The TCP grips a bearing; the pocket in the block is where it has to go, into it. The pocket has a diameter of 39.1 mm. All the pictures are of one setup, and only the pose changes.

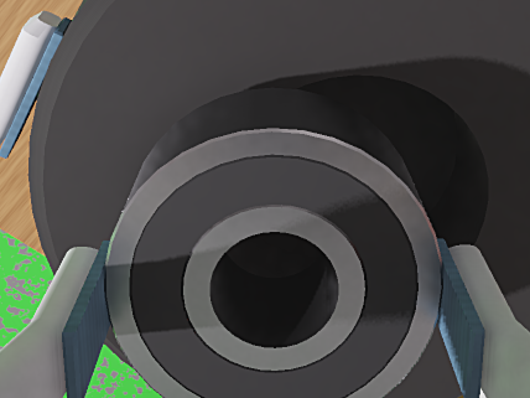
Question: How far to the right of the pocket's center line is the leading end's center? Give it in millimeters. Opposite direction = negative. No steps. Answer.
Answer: -11.0
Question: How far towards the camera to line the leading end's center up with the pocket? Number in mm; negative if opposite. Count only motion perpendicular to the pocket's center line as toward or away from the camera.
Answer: -2.7
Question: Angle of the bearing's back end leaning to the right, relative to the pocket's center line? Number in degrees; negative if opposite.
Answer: -2
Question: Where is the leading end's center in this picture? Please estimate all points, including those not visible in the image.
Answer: (274, 228)
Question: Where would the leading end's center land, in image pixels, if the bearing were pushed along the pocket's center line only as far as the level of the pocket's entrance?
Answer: (271, 204)
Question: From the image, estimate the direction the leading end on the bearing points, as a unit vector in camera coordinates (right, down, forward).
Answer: [-0.02, -0.28, 0.96]

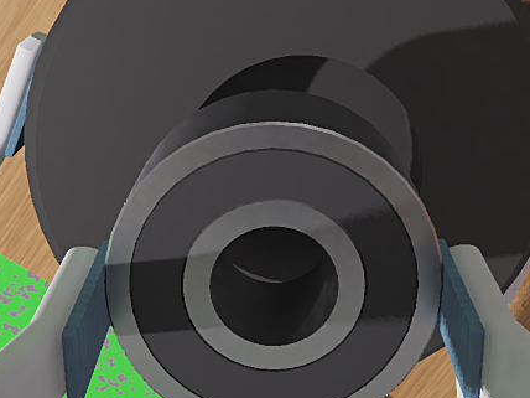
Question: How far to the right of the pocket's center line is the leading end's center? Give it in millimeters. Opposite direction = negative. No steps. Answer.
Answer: -4.3
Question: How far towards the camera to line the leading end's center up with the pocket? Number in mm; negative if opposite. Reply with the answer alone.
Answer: -1.4
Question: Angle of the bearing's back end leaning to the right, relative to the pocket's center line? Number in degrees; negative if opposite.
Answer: 0
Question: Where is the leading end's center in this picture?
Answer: (275, 231)
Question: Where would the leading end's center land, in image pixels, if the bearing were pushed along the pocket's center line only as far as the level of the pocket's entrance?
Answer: (274, 166)
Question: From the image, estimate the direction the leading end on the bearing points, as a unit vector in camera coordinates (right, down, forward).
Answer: [-0.01, -0.22, 0.98]

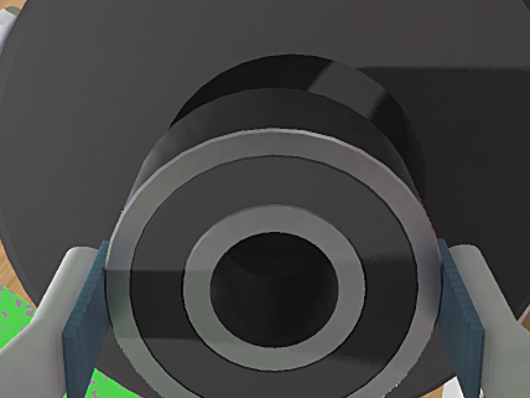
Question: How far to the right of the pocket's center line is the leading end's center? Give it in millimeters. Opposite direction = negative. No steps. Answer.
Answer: -2.6
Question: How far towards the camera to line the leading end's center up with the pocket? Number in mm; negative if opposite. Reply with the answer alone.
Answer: +1.6
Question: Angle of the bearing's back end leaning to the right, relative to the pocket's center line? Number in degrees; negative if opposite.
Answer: 0
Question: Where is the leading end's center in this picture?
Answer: (274, 228)
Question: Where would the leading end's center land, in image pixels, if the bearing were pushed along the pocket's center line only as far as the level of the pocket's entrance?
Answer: (274, 197)
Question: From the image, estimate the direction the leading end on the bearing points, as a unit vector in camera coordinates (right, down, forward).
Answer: [-0.02, -0.28, 0.96]

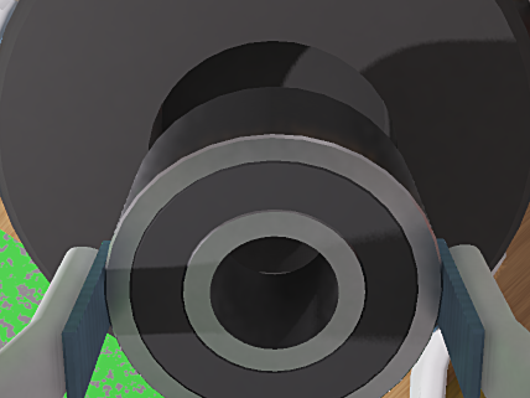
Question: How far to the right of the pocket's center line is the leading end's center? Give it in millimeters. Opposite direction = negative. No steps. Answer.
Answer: +0.1
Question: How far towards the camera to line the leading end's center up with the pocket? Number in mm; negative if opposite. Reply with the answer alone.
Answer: 0.0
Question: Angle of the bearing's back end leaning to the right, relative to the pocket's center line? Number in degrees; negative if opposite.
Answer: 0
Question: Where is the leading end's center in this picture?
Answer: (274, 225)
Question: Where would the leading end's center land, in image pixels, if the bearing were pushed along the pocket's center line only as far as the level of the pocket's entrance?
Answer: (274, 162)
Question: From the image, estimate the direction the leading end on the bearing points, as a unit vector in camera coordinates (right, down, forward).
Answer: [-0.02, -0.32, 0.95]

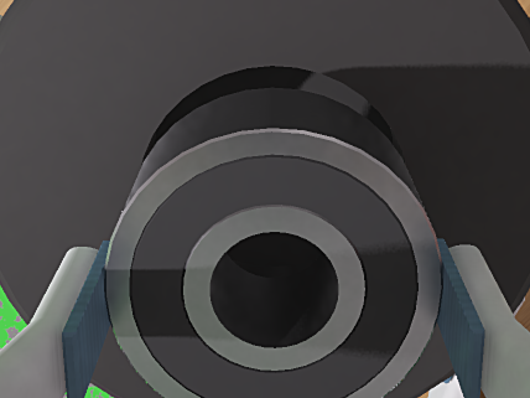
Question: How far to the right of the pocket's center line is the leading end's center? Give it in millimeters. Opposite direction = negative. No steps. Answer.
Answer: 0.0
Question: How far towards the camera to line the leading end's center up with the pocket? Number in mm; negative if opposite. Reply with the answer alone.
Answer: 0.0
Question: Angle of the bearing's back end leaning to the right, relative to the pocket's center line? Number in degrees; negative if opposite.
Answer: 0
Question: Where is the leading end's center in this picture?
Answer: (274, 228)
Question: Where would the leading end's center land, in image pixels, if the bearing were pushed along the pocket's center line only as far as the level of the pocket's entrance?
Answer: (274, 197)
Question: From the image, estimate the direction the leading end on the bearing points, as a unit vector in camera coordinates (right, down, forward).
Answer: [-0.02, -0.28, 0.96]

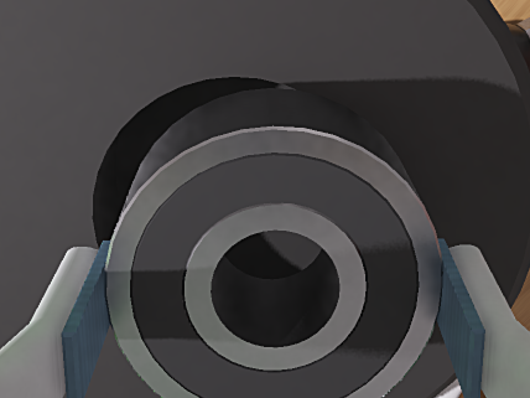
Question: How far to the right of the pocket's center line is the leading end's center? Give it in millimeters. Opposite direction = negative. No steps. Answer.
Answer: +4.7
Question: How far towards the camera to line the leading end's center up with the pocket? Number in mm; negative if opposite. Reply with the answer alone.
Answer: +0.2
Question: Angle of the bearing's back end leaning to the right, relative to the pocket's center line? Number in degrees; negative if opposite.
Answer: +2
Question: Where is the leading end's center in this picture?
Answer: (271, 229)
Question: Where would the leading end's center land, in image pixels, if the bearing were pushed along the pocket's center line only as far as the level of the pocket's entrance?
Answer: (271, 219)
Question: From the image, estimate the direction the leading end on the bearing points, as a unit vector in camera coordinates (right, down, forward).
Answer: [-0.05, -0.26, 0.96]

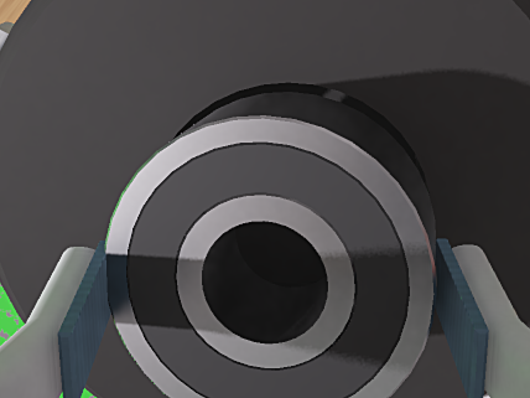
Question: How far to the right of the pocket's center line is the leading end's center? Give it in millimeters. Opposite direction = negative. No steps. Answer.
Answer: +0.1
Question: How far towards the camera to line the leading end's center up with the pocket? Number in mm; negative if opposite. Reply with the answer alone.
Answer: -0.1
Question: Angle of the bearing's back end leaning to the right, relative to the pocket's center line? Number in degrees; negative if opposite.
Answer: -9
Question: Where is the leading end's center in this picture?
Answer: (289, 235)
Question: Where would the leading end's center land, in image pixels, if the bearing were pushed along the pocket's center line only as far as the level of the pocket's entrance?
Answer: (290, 217)
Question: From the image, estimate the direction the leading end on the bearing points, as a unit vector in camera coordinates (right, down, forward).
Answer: [0.16, -0.17, 0.97]
